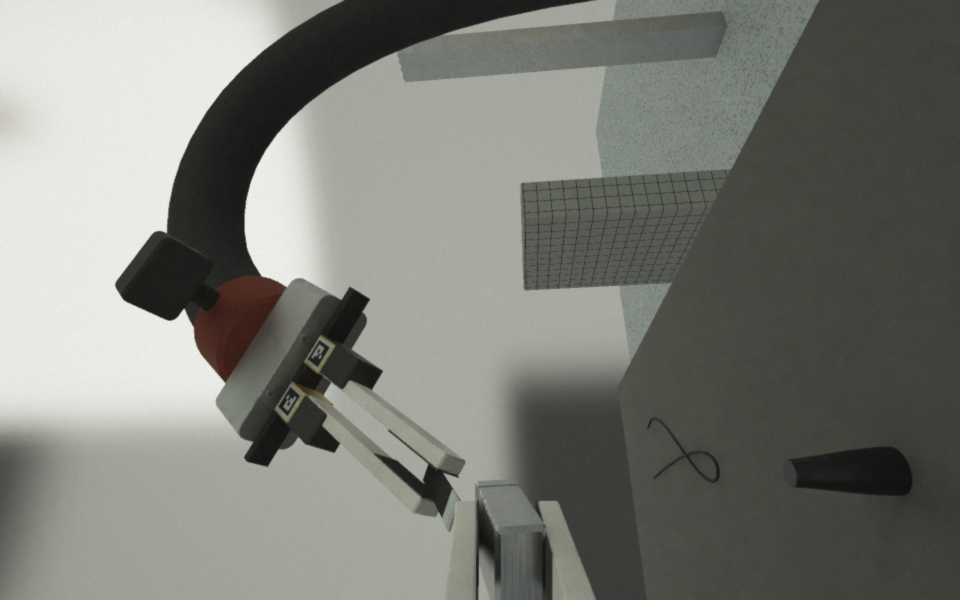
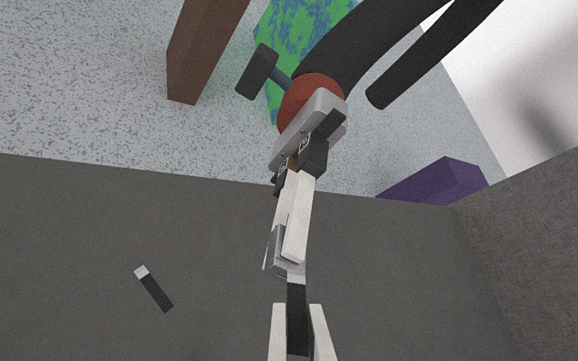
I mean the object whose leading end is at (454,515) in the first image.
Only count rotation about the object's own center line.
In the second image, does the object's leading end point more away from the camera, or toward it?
Away
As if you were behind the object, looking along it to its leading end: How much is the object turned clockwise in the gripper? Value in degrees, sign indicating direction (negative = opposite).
11
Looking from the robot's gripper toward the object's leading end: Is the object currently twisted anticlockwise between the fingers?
No
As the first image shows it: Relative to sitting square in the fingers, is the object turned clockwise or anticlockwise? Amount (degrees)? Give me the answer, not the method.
11 degrees anticlockwise
